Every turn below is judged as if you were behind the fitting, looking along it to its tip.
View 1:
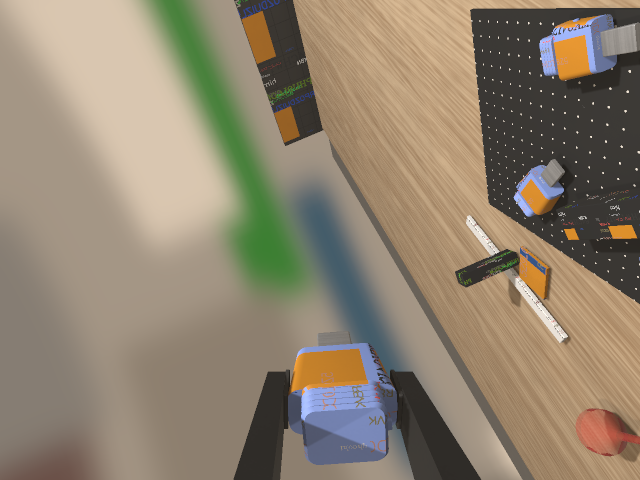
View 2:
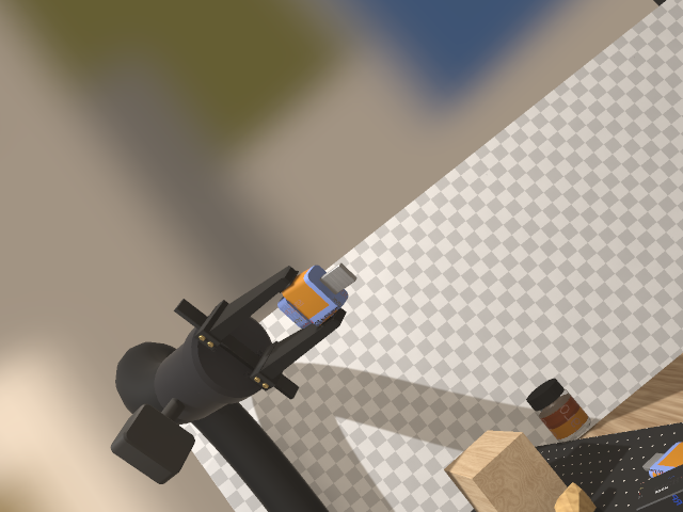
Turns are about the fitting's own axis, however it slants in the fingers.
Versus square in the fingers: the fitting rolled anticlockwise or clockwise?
Anticlockwise
